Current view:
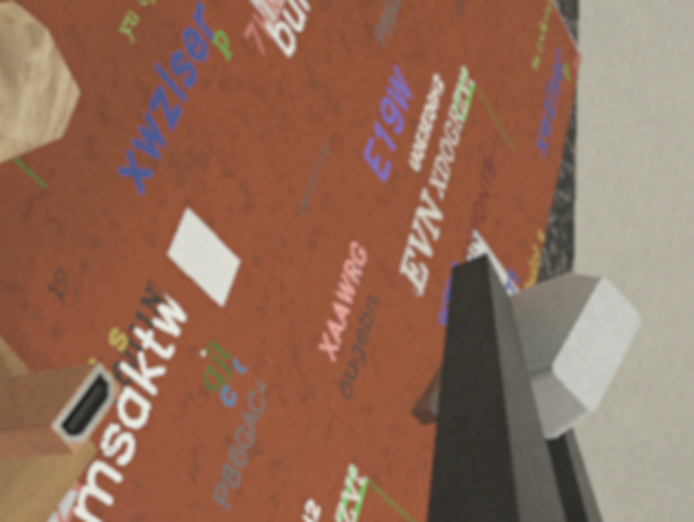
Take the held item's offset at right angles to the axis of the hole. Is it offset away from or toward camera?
Toward

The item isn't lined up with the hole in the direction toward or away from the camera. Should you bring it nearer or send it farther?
Farther

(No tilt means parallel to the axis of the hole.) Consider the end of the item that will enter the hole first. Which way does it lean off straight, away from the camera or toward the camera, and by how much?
Away from the camera, 22°

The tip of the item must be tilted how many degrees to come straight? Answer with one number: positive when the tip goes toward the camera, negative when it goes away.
+22°

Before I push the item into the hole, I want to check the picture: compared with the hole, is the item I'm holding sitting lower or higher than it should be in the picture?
lower

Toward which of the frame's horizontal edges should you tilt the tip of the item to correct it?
Toward the top edge

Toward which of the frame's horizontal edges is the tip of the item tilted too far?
Toward the bottom edge
